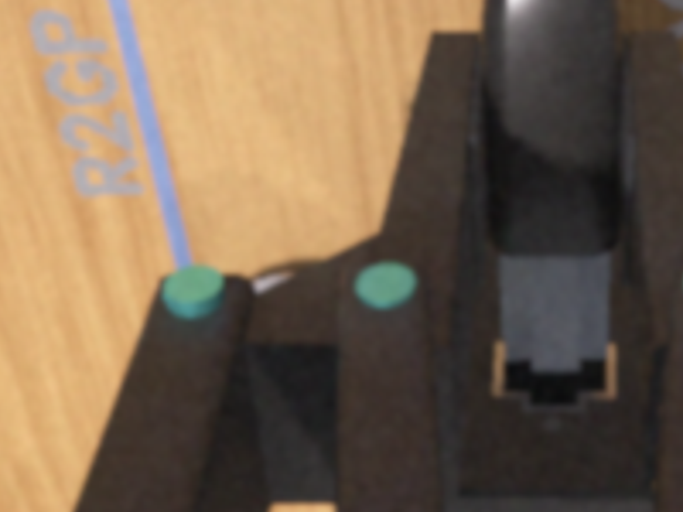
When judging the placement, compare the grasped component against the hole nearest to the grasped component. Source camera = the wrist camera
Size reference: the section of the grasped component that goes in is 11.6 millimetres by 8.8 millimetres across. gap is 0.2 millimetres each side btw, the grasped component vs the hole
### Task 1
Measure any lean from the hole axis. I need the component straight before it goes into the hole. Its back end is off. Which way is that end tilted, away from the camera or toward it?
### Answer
Away from the camera.
